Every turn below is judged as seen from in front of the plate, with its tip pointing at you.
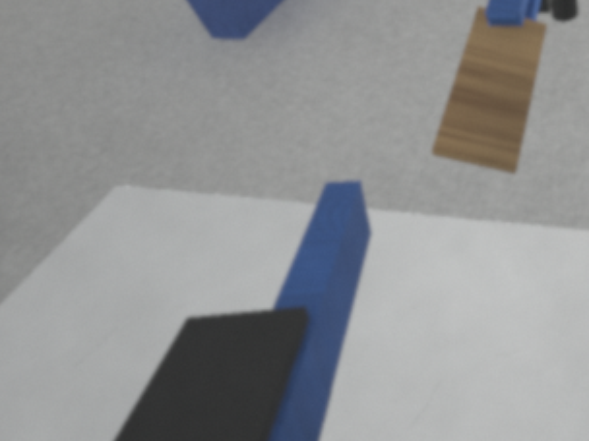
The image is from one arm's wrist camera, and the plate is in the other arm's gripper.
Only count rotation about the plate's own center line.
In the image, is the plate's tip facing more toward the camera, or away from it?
Toward
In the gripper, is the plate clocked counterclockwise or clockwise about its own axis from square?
Clockwise
